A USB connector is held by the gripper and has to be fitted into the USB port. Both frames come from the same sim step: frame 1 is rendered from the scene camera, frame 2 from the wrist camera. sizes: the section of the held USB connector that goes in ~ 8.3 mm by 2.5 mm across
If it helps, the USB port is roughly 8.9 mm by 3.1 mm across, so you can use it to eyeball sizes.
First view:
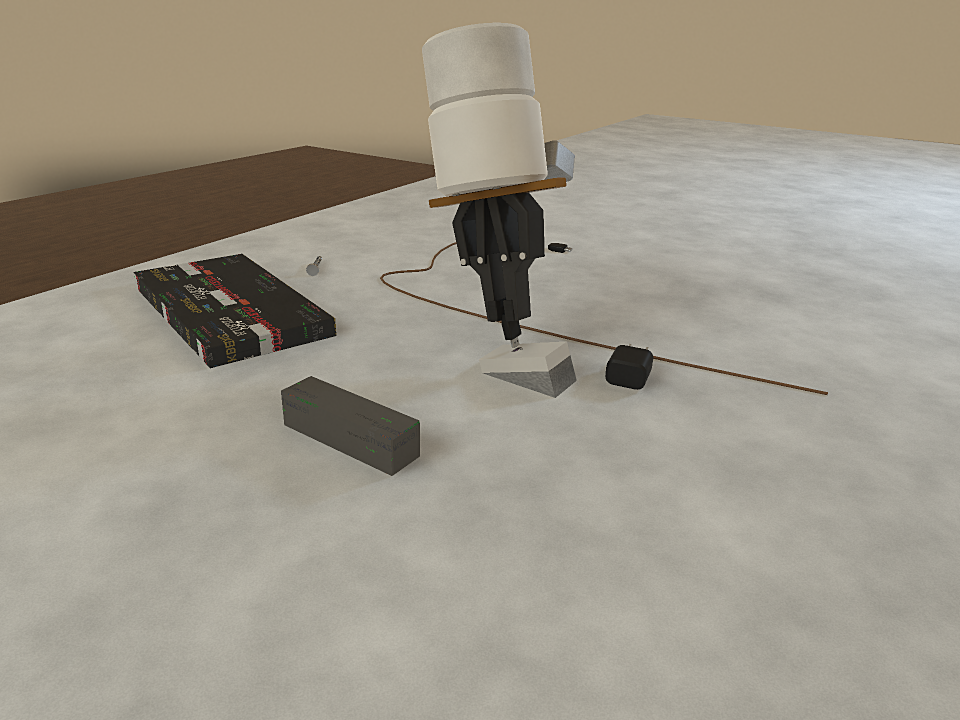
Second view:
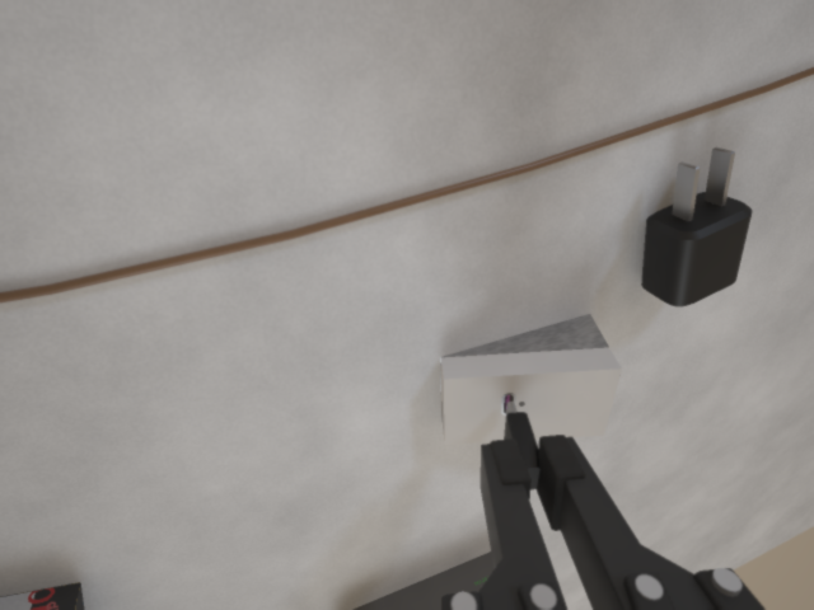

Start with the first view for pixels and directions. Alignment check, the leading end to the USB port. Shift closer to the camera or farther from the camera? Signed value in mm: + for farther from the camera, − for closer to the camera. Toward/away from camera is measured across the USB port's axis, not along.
0
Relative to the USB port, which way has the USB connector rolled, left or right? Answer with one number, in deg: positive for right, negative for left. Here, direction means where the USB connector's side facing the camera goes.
0.0
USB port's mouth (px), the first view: (516, 349)
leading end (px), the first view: (515, 346)
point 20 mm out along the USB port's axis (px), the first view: (510, 323)
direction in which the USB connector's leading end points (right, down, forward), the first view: [0.24, 0.94, 0.25]
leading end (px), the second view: (510, 409)
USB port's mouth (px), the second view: (508, 404)
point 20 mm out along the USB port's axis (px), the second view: (523, 455)
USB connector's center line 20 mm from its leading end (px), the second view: (525, 462)
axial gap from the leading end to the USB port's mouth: 2 mm
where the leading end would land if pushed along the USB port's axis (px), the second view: (508, 404)
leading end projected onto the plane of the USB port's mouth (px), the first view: (516, 349)
